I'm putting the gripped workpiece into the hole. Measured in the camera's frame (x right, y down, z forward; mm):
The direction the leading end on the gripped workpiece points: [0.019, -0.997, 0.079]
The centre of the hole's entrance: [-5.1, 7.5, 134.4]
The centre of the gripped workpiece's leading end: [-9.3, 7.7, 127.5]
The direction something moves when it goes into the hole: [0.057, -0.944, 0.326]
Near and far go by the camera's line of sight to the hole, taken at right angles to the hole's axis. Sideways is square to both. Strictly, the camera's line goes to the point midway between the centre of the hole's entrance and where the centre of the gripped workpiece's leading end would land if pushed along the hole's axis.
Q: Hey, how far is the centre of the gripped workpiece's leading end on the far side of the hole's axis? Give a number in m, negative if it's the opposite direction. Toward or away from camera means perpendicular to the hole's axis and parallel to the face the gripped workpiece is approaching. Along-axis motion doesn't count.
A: -0.006
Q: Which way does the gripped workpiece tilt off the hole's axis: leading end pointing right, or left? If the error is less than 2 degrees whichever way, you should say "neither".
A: Left
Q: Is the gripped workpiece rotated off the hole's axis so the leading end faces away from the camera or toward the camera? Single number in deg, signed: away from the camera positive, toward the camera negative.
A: -14
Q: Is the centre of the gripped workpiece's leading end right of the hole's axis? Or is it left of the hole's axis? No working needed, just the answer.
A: Left
